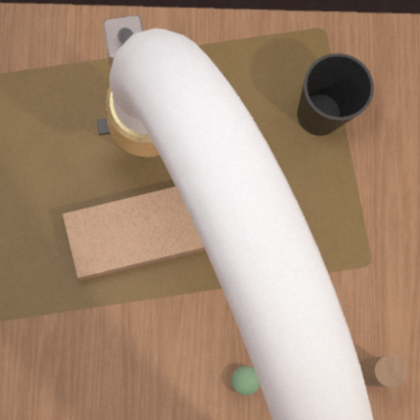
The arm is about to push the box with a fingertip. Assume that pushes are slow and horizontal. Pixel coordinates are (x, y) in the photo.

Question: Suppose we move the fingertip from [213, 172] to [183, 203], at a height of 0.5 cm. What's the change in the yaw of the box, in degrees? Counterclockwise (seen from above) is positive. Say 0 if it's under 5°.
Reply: 0
